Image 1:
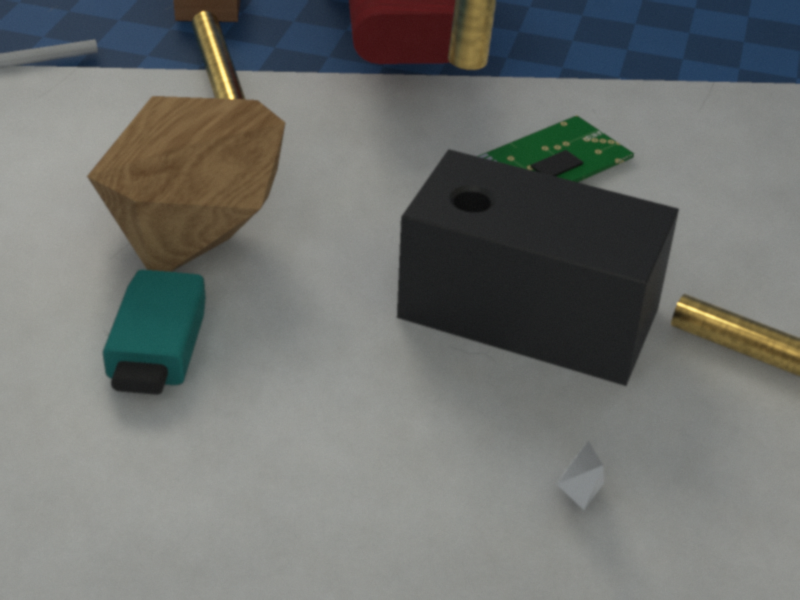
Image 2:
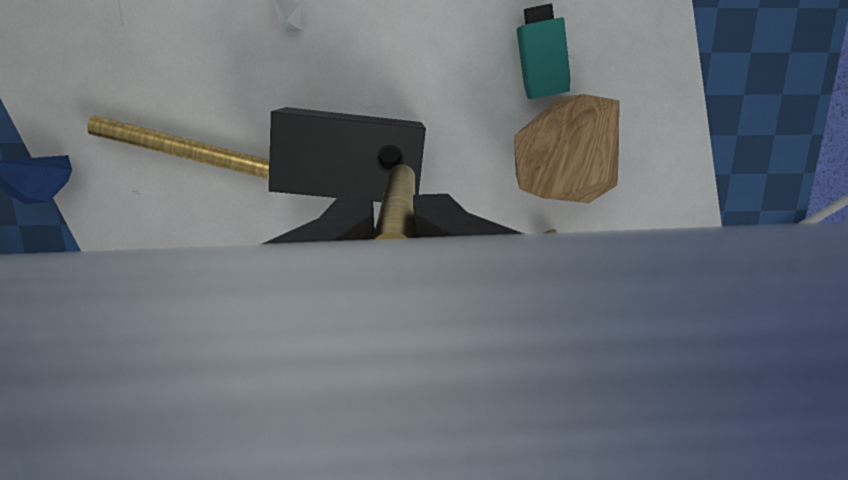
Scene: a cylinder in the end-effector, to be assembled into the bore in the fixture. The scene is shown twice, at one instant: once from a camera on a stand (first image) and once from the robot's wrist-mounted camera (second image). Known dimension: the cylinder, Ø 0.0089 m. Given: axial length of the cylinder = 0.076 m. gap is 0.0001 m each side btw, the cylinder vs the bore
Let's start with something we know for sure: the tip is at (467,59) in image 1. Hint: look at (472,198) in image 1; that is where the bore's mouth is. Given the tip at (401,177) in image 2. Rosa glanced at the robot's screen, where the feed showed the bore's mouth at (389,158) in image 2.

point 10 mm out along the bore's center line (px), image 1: (475,164)
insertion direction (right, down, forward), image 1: [-0.03, 0.76, 0.65]
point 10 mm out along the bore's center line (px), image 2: (389,162)
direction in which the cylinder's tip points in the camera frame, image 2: [-0.02, -0.31, 0.95]
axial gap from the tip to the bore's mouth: 37.3 mm
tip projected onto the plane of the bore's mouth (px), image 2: (399,161)
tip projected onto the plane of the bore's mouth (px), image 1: (457,193)
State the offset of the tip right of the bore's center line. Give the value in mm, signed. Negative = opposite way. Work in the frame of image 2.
3.9
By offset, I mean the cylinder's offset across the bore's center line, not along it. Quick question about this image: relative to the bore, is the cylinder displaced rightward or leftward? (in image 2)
It's displaced rightward.
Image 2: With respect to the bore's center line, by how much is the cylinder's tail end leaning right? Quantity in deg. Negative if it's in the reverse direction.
-3
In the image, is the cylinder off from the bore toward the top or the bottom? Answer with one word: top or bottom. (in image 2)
bottom
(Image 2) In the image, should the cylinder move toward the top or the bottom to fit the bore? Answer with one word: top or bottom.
top
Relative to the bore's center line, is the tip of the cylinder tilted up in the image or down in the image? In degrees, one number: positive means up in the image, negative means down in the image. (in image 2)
1
